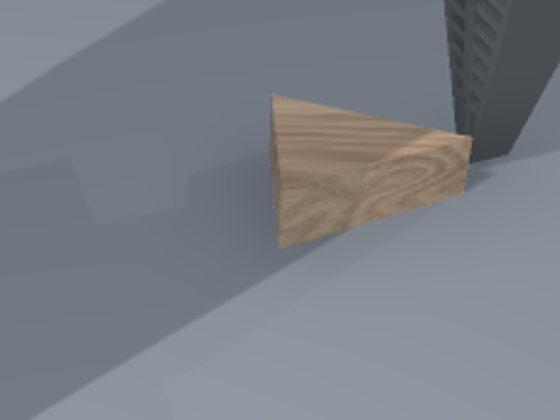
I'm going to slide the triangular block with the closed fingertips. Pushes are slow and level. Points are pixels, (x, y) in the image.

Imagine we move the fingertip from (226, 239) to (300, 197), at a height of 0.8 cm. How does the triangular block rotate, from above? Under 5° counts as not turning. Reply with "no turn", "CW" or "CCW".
CCW
